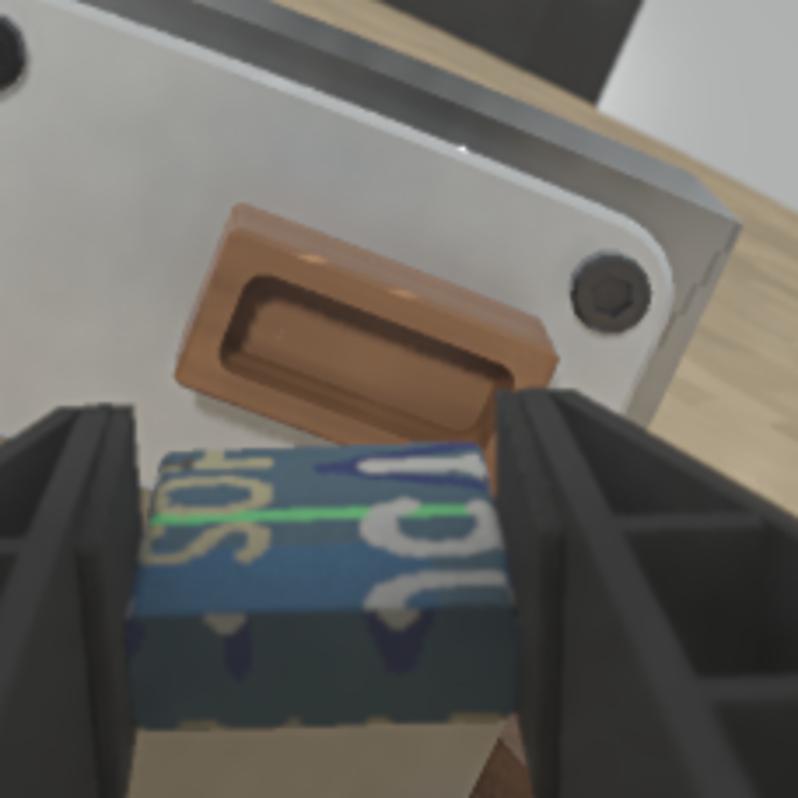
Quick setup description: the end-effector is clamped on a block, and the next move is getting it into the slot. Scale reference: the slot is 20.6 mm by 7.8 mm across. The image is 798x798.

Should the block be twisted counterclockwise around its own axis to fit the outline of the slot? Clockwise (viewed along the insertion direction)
No
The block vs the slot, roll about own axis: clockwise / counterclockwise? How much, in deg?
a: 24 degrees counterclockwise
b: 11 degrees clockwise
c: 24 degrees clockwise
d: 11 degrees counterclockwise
a
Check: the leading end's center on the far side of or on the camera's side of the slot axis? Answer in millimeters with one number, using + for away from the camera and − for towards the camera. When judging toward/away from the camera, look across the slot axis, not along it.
+1.3
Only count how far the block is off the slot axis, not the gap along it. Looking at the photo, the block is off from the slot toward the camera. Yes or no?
No
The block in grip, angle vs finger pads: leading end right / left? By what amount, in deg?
Right, 1 degree
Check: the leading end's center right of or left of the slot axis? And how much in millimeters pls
Left, 3.8 mm
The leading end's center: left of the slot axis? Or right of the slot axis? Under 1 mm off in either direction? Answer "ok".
Left
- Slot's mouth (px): [367, 368]
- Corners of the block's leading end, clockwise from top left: [157, 450], [483, 440], [483, 543], [165, 553]
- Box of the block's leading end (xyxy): [157, 440, 483, 553]
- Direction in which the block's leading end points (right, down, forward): [0.01, -0.44, 0.90]
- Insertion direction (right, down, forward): [0.00, -0.42, 0.91]
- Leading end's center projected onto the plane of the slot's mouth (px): [316, 390]
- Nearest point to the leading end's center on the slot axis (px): [382, 471]
